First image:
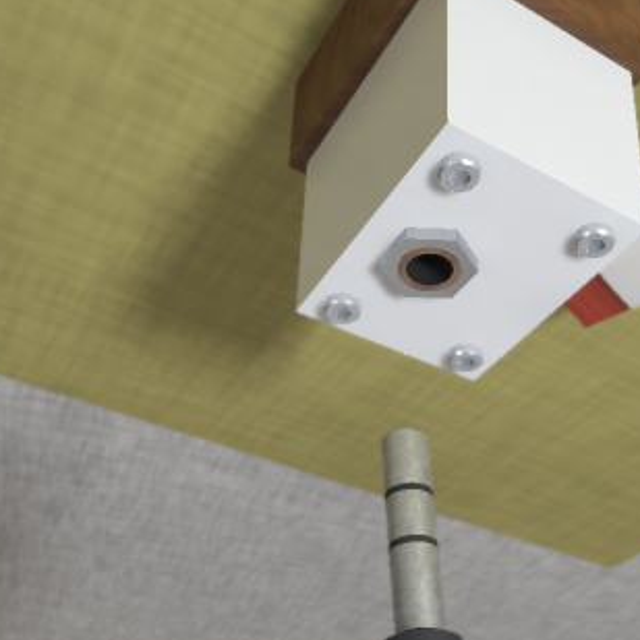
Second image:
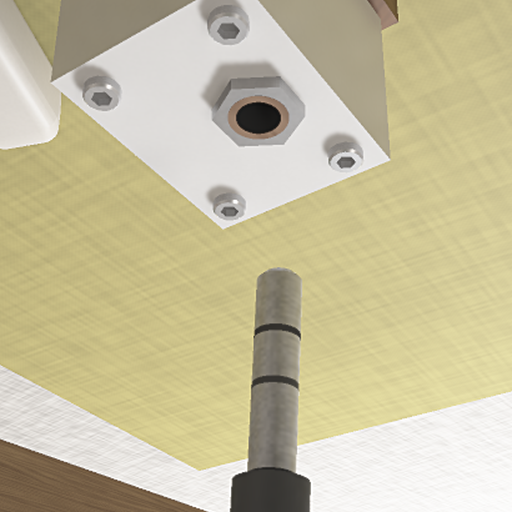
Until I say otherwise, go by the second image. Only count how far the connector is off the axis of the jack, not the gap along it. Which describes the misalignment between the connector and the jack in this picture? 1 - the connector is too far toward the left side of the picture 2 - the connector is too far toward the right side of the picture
2

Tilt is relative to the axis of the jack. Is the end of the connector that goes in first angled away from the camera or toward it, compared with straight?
toward

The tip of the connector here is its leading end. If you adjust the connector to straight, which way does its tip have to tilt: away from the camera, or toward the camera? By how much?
Away from the camera, 4 degrees

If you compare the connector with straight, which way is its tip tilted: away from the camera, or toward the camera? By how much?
Toward the camera, 4 degrees

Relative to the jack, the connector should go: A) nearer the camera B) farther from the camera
B

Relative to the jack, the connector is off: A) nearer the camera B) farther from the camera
A

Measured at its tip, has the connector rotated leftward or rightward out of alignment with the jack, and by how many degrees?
Rightward, 2°

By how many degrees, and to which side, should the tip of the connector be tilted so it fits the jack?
2° to the left
